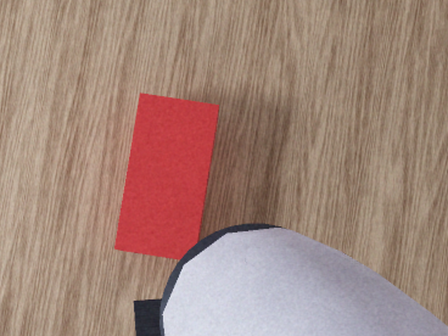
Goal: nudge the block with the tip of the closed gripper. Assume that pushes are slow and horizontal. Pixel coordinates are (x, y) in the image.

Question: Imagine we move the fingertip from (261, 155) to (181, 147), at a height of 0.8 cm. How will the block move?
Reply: It slides, and turns counterclockwise by about 45° (seen from above).
